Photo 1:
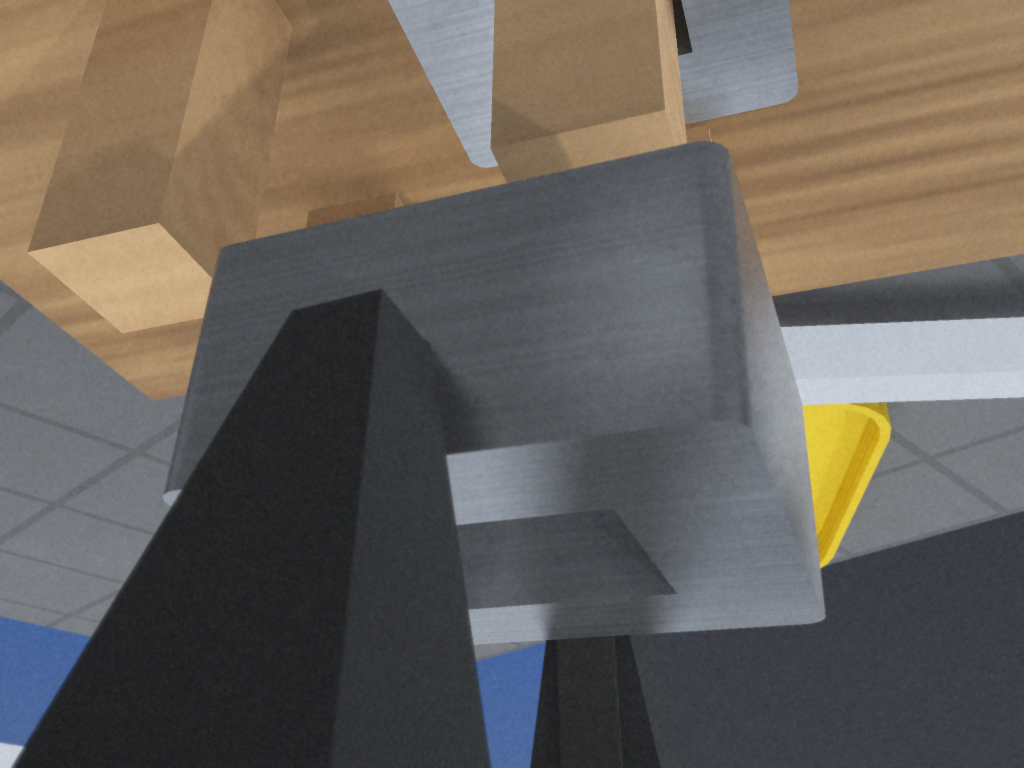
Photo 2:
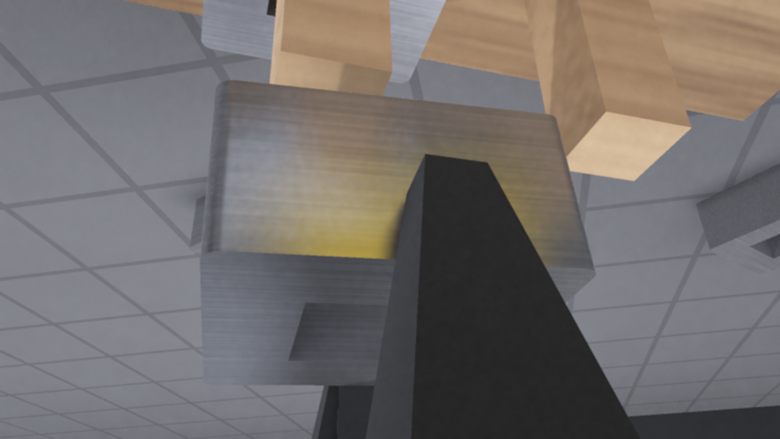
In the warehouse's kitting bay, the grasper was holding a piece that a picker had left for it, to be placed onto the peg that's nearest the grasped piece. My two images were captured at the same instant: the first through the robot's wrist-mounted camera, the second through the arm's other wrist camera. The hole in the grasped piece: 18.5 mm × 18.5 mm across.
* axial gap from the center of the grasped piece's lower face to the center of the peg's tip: 15.4 mm
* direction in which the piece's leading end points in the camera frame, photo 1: [0.04, -0.87, 0.49]
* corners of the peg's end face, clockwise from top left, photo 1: (490, 148), (665, 109), (695, 223), (540, 253)
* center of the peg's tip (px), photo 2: (326, 98)
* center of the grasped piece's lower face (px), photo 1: (538, 337)
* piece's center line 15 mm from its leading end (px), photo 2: (370, 294)
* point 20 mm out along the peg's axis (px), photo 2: (323, 216)
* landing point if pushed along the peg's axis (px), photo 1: (537, 199)
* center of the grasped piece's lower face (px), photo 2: (365, 193)
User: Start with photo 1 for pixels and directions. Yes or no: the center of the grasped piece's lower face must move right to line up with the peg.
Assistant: yes
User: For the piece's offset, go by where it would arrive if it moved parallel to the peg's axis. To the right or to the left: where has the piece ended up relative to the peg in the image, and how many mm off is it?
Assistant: To the left, 5.6 mm
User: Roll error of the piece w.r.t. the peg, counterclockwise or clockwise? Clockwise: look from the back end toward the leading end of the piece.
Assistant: counterclockwise
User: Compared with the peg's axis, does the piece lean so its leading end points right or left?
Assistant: right
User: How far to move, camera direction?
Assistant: 1.3 mm toward the camera.
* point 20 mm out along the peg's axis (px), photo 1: (605, 373)
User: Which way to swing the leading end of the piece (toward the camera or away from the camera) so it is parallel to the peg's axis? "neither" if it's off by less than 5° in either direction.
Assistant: neither
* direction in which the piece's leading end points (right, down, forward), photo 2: [-0.07, -0.86, 0.51]
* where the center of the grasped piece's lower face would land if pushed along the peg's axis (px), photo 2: (364, 105)
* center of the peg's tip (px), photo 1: (597, 187)
